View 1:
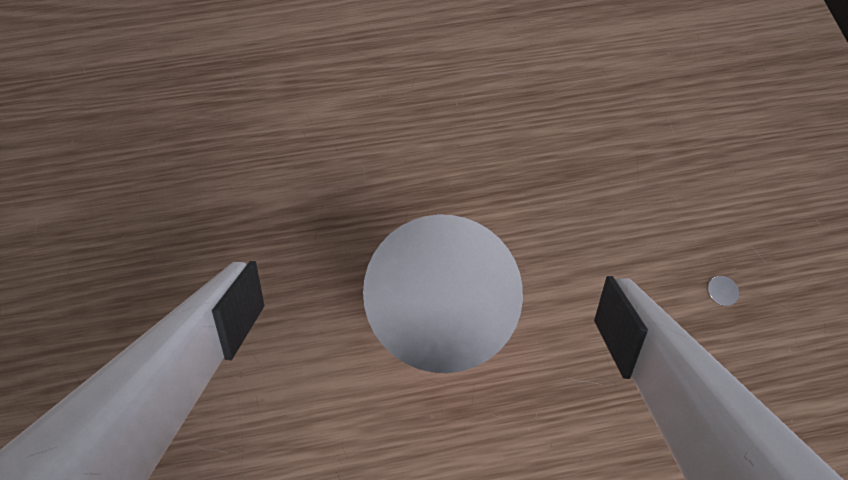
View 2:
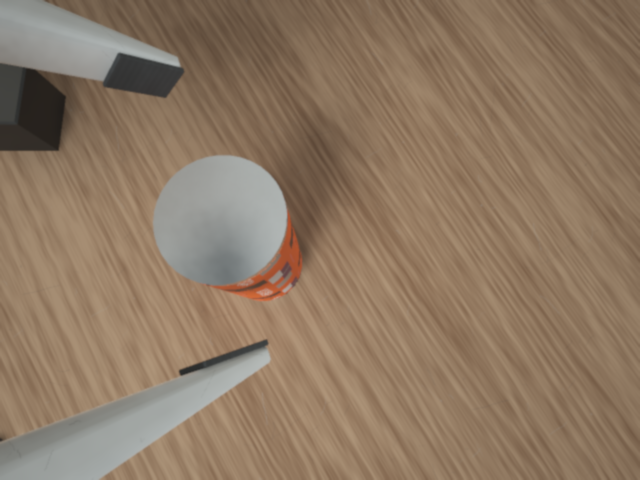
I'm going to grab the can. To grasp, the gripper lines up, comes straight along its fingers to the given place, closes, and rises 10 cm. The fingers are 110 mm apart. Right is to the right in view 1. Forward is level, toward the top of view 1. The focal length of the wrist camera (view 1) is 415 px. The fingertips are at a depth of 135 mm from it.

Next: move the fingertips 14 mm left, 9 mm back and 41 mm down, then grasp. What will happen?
It's held firmly, and lifts cleanly.

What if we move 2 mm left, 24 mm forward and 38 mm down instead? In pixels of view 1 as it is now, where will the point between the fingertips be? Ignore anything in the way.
[423, 249]

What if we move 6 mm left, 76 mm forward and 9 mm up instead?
[411, 74]

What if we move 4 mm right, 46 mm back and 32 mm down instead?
[440, 430]

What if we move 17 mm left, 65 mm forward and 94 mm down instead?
[398, 207]

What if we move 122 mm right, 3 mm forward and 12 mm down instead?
[773, 288]

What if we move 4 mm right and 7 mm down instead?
[441, 294]

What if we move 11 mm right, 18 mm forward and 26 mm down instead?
[455, 257]

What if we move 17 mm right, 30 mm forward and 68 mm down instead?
[462, 254]
